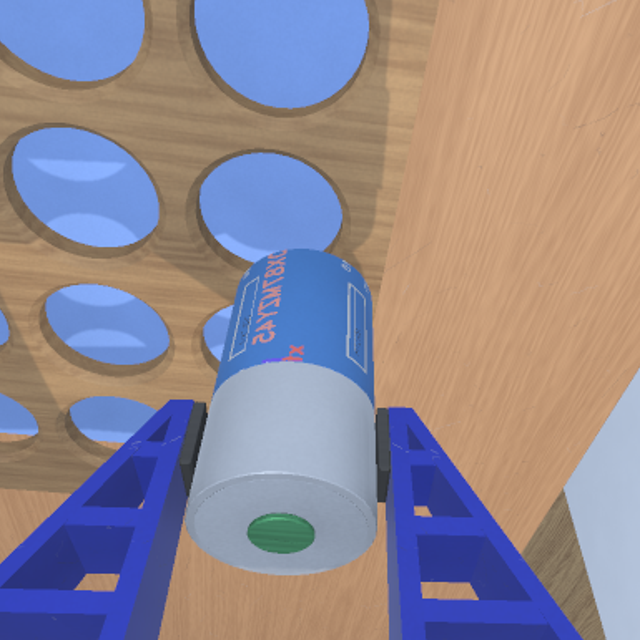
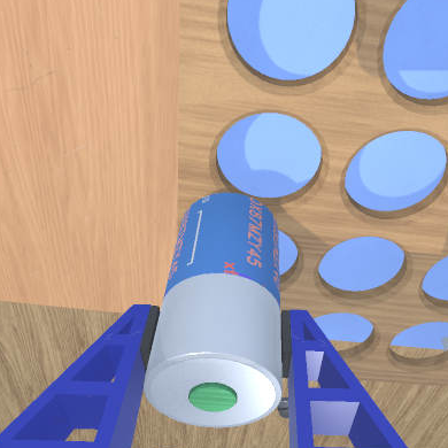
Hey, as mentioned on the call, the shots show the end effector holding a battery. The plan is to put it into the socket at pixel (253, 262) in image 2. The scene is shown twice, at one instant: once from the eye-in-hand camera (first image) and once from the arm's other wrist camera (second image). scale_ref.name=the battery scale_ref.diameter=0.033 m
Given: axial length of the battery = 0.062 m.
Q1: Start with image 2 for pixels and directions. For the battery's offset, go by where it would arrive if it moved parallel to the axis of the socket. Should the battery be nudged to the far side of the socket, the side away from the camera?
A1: Yes
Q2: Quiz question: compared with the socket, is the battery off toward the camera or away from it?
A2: Toward it
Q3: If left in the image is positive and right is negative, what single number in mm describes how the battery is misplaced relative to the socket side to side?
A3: +9.2 mm
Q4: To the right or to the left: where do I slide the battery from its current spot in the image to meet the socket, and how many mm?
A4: To the right, 9.2 mm
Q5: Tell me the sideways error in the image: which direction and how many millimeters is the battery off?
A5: Left, 9.2 mm
